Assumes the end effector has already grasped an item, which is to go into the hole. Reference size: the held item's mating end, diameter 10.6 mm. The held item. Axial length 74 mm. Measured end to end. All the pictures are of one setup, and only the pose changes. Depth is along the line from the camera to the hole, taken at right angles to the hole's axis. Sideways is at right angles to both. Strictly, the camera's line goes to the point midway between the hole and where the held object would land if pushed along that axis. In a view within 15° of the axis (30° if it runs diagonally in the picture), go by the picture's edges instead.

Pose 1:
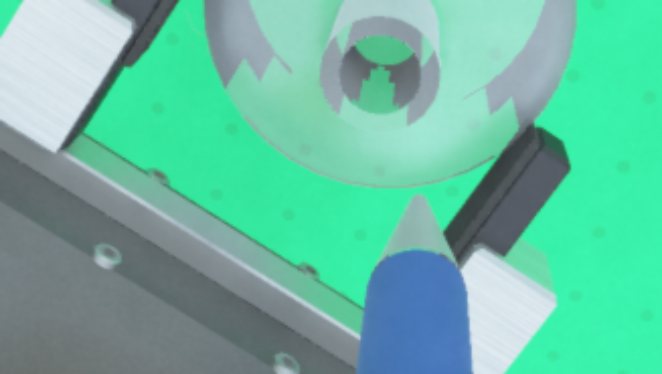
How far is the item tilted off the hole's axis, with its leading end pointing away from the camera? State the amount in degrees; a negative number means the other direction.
0
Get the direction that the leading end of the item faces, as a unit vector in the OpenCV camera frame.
[0.02, -0.25, 0.97]
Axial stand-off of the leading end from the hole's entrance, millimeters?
Can't tell exactly when looking along the axis: about 7 to 25 mm. A look from the side would settle it.

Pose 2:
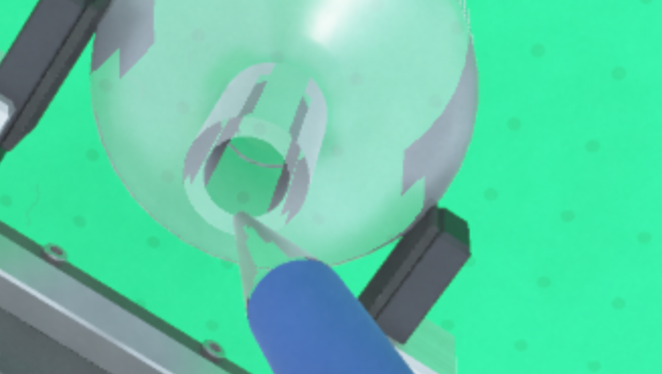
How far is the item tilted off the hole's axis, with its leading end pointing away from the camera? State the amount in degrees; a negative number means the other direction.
10
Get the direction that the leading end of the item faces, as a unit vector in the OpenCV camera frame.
[-0.34, -0.21, 0.92]
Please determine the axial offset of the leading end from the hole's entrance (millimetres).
4.1

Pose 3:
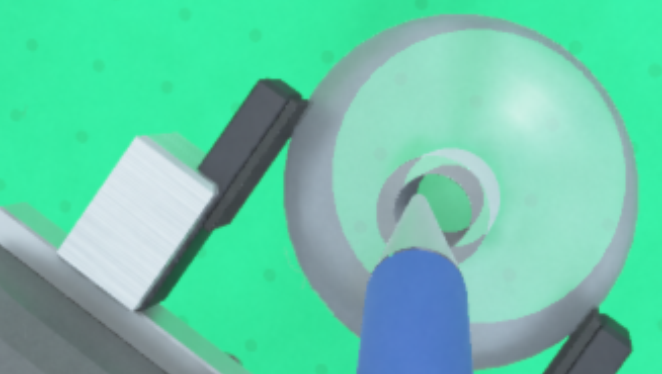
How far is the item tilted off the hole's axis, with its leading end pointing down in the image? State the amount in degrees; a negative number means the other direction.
-16
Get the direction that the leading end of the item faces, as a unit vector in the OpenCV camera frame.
[0.02, -0.25, 0.97]
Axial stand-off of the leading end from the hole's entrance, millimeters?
Can't tell exactly when looking along the axis: about 12 to 31 mm. A look from the side would settle it.

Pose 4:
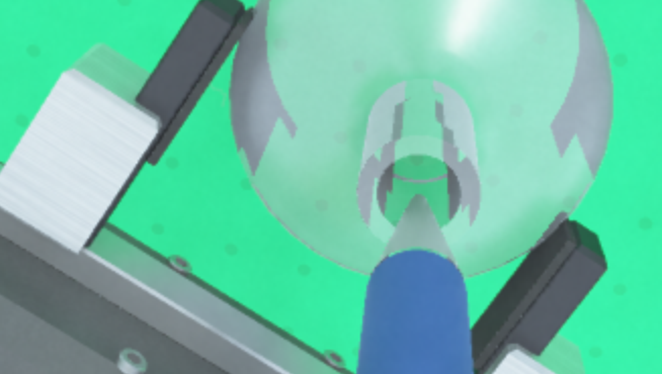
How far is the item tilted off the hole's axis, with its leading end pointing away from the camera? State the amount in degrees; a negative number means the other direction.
0
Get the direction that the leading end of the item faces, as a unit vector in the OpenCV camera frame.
[0.02, -0.25, 0.97]
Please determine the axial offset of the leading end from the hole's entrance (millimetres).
2.7

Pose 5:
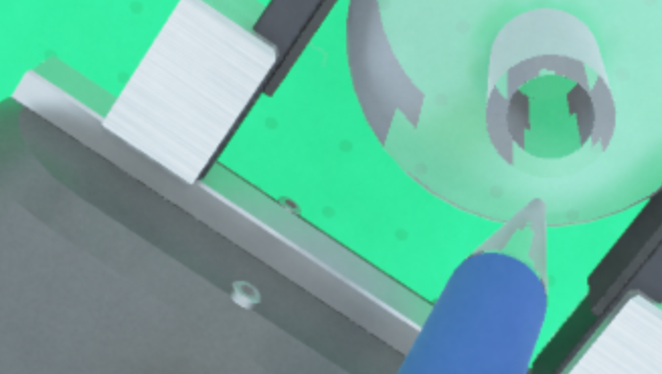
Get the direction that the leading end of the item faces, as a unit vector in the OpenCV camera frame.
[0.25, -0.24, 0.94]
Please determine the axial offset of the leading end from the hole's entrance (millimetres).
1.5

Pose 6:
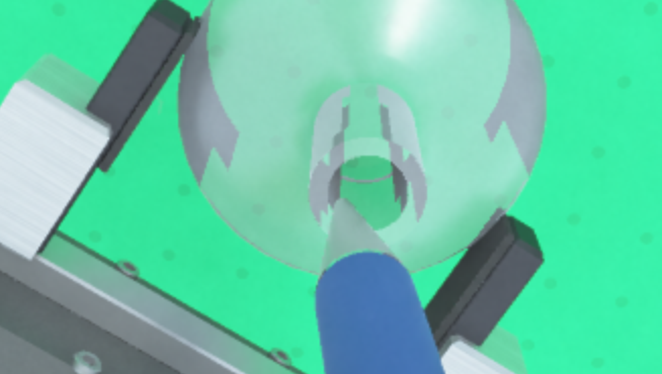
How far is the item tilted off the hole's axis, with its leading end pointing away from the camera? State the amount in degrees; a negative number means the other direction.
0
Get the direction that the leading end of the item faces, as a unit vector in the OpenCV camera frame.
[-0.14, -0.24, 0.96]
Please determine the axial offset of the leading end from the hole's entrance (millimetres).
10.6

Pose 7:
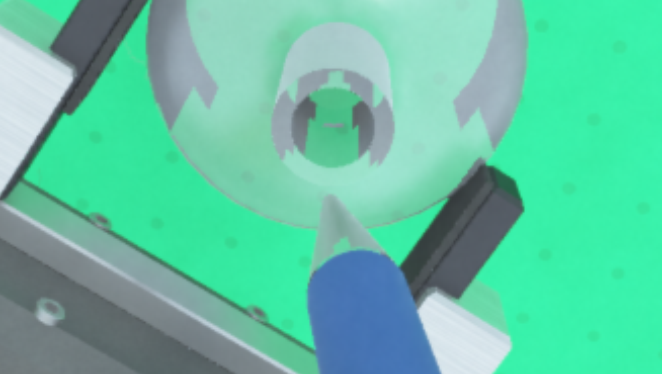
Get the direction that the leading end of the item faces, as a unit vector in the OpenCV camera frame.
[-0.16, -0.25, 0.95]
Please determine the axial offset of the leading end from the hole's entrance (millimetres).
7.0
